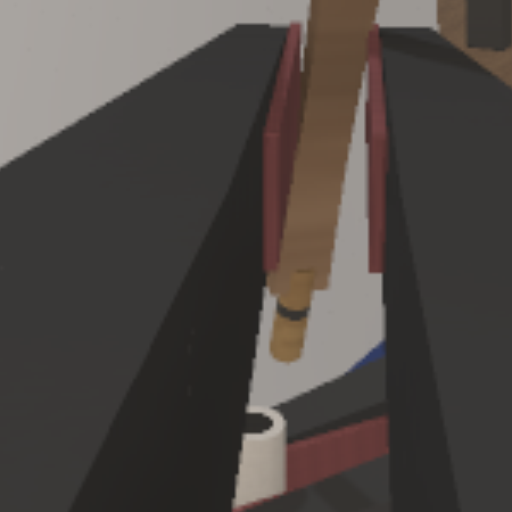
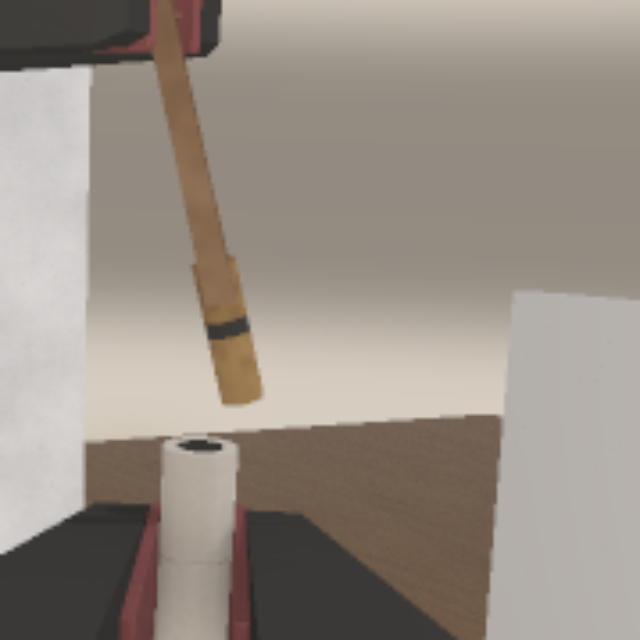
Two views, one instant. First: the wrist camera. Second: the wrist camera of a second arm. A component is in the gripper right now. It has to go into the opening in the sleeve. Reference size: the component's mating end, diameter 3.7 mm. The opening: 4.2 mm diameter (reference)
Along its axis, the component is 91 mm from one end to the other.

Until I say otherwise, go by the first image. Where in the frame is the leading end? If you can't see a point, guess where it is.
(285, 351)
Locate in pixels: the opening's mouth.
(253, 423)
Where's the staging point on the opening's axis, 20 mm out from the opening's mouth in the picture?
(254, 245)
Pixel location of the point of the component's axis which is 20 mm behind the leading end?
(311, 199)
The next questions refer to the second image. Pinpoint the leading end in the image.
(242, 399)
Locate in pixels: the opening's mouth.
(200, 446)
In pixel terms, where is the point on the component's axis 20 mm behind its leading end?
(192, 163)
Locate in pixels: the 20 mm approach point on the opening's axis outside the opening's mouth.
(211, 220)
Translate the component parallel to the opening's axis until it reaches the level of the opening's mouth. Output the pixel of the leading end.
(239, 462)
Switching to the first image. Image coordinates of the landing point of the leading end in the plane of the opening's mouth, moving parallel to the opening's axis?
(285, 398)
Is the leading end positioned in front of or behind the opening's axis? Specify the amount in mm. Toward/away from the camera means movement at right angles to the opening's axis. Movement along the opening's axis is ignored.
4.9 mm behind
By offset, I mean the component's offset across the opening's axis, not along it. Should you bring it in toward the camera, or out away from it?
In toward the camera
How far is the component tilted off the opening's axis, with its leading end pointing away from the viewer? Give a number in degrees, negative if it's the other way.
13
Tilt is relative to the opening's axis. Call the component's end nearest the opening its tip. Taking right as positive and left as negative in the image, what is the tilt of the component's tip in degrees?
-7°
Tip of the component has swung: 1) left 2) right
1
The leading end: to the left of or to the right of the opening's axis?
Right
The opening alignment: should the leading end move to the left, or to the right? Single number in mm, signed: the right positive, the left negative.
-3.4
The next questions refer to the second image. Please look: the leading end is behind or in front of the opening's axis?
In front
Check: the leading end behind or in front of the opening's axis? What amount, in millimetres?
4.9 mm in front
